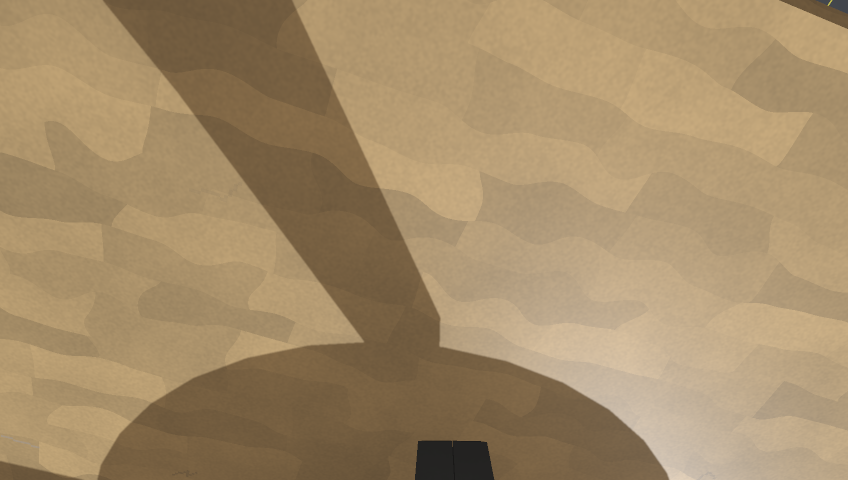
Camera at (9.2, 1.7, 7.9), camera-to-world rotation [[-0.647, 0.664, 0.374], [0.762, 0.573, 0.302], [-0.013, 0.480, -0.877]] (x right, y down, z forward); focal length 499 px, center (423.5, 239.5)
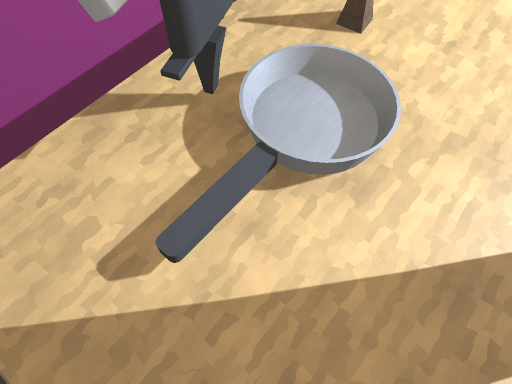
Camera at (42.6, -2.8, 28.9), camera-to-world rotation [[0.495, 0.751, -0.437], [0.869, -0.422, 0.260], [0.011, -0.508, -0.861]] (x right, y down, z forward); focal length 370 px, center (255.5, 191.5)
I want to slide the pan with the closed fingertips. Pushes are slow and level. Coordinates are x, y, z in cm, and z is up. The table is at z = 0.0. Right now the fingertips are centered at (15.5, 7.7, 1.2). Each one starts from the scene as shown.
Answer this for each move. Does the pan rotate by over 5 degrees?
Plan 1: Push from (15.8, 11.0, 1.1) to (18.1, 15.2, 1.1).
Yes.
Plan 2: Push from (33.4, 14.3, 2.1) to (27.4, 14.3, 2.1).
No.
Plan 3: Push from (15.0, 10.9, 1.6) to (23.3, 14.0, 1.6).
No.
